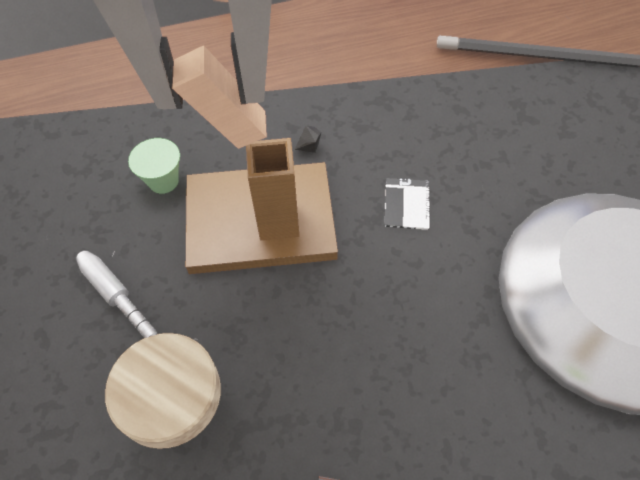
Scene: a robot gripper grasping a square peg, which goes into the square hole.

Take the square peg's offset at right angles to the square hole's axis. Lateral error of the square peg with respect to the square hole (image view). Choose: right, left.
Left
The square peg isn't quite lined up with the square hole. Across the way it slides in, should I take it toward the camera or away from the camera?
toward
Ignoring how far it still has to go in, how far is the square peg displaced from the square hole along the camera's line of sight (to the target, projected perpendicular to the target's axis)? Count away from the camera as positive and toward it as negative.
+5.5 mm
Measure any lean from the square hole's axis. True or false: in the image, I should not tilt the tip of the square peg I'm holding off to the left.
False
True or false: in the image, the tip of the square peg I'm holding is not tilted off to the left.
True
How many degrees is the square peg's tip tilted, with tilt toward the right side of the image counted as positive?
27°
